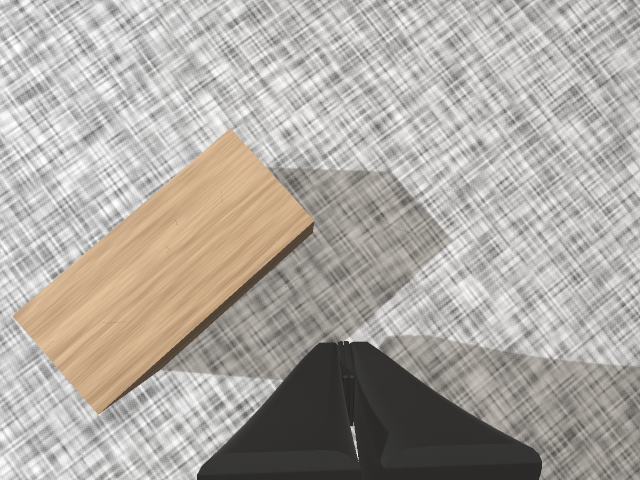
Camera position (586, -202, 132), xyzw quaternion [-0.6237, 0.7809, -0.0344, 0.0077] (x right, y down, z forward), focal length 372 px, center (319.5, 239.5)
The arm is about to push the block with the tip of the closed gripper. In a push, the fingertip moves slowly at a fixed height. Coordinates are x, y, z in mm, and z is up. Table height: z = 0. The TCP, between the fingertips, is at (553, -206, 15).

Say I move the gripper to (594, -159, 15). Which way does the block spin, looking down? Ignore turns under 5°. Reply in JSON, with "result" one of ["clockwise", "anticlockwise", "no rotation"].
{"result": "clockwise"}

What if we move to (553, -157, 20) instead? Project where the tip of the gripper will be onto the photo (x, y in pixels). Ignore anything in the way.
(180, 408)

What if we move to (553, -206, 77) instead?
(381, 478)
